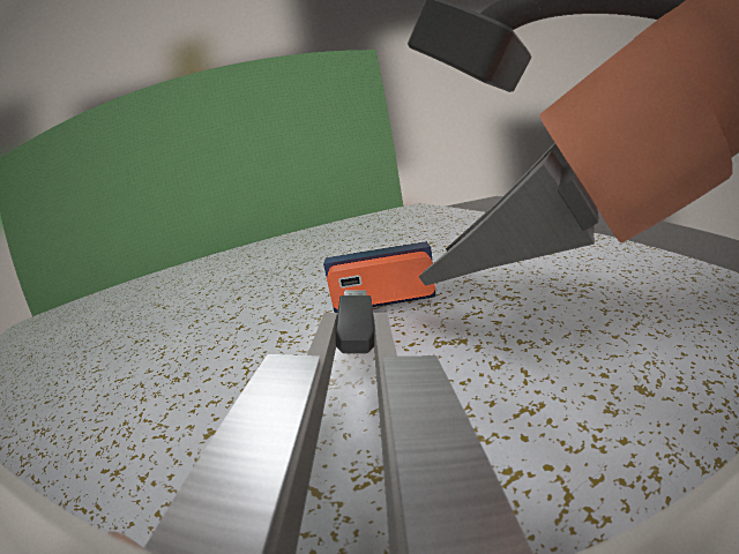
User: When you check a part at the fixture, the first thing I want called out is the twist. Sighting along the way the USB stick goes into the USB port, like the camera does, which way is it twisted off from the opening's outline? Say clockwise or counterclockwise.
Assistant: clockwise

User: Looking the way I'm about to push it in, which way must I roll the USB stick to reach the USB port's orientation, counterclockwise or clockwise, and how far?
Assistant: Counterclockwise, 9.8°.

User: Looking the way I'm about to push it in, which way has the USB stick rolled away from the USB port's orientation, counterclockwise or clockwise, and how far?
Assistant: Clockwise, 9.8°.

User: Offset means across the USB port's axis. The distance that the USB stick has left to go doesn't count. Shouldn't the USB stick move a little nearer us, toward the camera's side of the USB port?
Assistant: No

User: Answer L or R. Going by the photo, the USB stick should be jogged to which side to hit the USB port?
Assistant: L

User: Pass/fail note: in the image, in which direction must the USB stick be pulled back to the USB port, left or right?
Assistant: Left

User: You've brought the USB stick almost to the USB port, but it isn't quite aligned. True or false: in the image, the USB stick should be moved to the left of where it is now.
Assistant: True
